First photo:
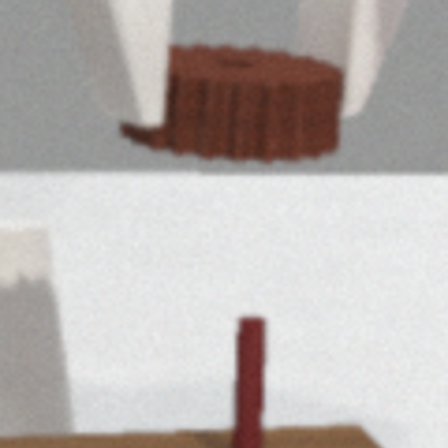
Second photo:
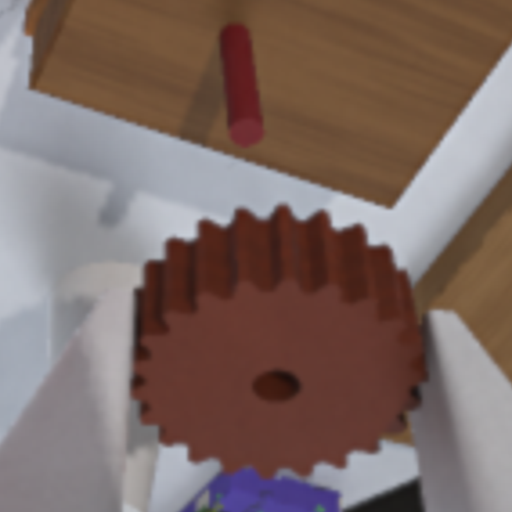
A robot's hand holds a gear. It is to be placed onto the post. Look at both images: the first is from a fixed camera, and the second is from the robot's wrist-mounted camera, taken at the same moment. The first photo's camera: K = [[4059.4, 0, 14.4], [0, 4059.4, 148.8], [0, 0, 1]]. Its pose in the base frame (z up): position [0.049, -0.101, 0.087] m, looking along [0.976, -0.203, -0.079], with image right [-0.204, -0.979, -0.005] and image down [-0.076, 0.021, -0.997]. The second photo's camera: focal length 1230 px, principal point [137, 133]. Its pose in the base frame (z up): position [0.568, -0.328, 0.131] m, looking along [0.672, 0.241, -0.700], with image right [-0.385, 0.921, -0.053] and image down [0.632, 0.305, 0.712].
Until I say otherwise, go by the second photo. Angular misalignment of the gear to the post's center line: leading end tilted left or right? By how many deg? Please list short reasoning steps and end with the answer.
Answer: Leading end at [271, 310]
10 mm back along its center line: [275, 370]
If it were straight, that would be at [279, 370]
The difference has a component of 3.7 px left
At about 8.4 px/mm, that's 3.7 / 8.4 = 0.4 mm
Its tail end leans asin(0.4 / 10) = 2° that way, so its leading end points right
Answer: right, 2°
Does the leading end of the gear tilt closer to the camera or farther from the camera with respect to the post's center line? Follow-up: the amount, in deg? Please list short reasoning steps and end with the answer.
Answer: If it were straight, the gear would be seen about 46° from end-on
It's seen about 46° from end-on
Its tail end leans 46 - 46 = 0°
Answer: 0°
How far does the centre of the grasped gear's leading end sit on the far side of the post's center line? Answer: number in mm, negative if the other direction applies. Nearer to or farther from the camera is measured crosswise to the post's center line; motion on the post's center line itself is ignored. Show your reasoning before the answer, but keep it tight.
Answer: The second photo: leading end at [271, 310], post at [246, 133]
The first photo: leading end at [229, 140], post at [252, 319]
Let g be the gap along the axis, d the offset away from the second photo's camera, and s the offset to the right in the second photo
s ≈ 0.4 mm
In the second photo it looks 22.5 mm out along the axis: 0.62 g + 0.79 d = 22.5
In the first photo it looks 28.6 mm out along the axis: 0.97 g + 0.18 d - 0.19 s = 28.6
Solving: g = 28.4 mm, d = 6.2 mm
Answer: +6.2
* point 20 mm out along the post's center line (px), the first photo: [256, 199]
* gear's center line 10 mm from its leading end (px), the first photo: [233, 79]
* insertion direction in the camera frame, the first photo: [-0.02, 0.97, 0.22]
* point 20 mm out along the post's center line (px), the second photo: [258, 228]
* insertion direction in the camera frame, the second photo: [0.00, -0.61, 0.79]
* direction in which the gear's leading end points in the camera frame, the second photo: [0.04, -0.61, 0.79]
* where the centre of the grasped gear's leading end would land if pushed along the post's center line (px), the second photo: [253, 166]
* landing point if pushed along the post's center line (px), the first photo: [222, 311]
